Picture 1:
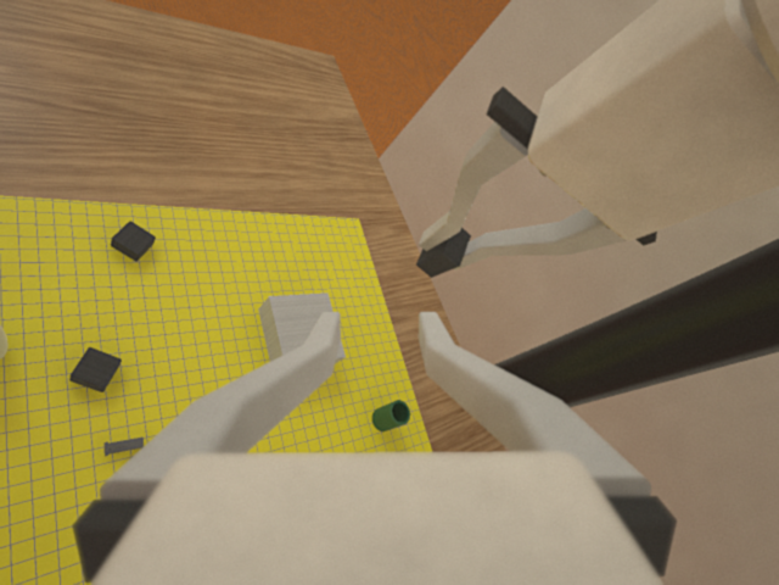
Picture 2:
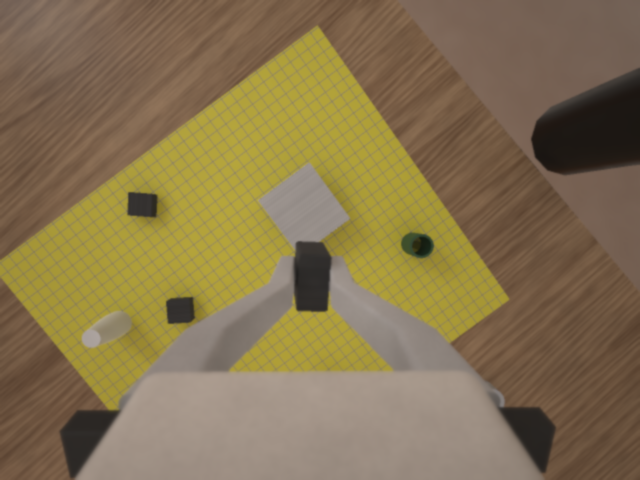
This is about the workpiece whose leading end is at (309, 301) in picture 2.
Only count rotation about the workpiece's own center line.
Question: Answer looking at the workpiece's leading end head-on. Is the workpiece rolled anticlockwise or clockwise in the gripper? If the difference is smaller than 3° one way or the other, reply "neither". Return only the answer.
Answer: clockwise

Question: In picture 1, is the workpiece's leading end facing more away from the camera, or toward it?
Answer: toward

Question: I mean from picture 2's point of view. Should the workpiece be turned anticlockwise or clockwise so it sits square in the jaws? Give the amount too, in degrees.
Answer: 6° clockwise

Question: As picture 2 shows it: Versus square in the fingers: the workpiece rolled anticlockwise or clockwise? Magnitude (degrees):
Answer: 6° anticlockwise
